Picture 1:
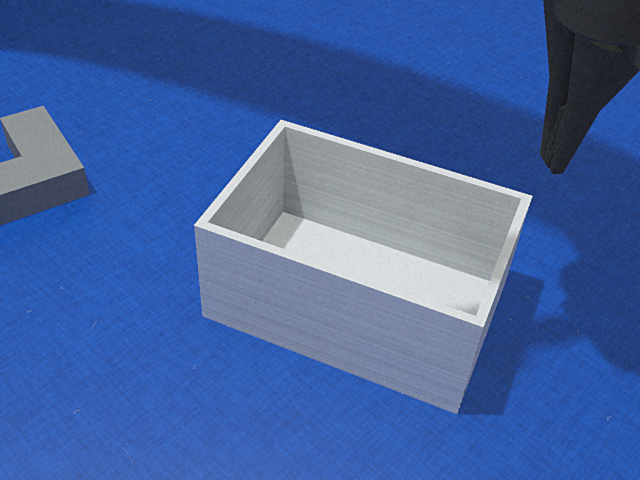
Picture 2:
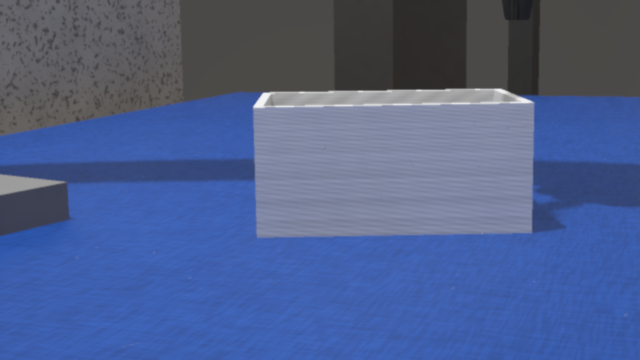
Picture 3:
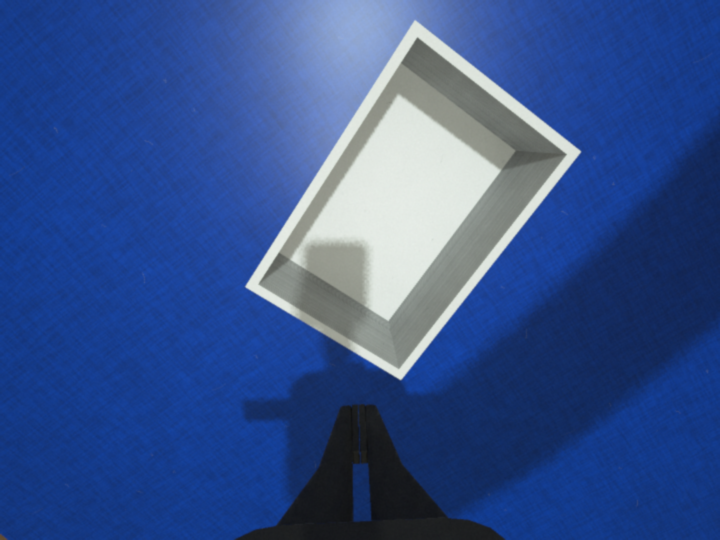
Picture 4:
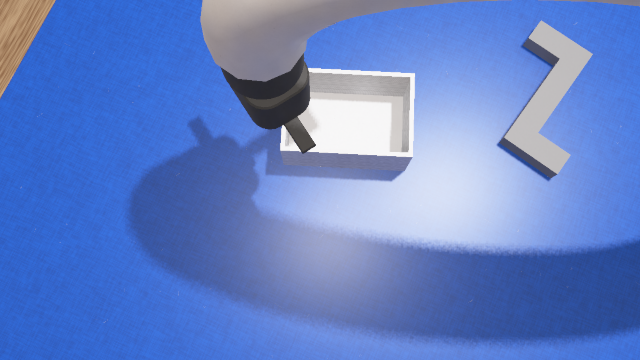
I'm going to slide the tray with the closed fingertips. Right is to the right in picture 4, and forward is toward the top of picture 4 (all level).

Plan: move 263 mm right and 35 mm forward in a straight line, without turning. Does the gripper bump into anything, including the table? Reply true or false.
false
